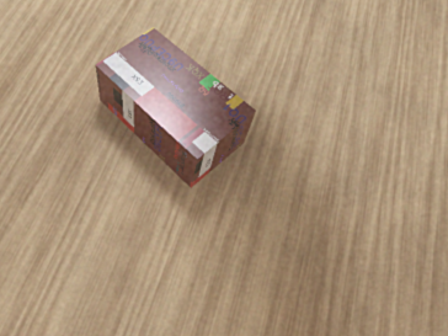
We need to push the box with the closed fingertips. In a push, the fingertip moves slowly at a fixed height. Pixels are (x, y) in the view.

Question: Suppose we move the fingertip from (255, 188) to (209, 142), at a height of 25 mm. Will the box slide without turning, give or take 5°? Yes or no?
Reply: Yes
